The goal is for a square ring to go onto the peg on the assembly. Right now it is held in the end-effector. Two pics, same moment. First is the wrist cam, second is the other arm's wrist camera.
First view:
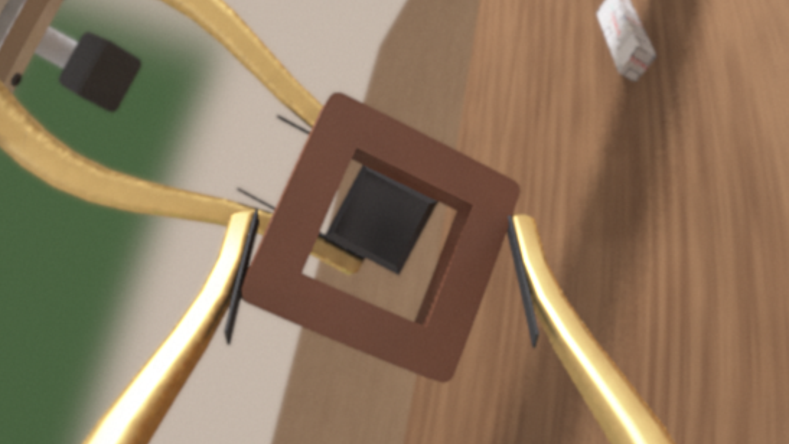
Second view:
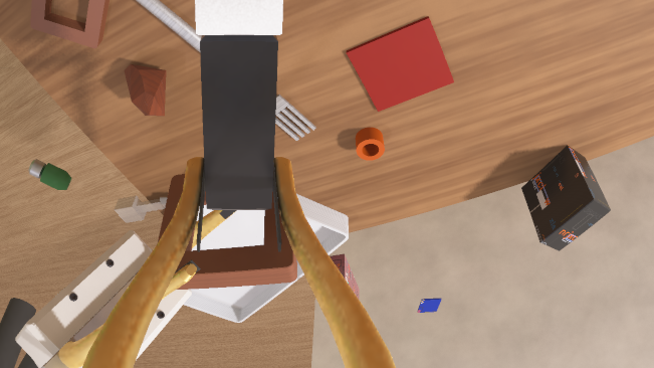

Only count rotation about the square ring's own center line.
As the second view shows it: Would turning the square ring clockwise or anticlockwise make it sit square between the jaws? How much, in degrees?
22.1° clockwise

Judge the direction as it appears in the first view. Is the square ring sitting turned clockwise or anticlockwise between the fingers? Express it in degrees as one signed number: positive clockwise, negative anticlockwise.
22.1

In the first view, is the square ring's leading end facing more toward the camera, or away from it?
Away
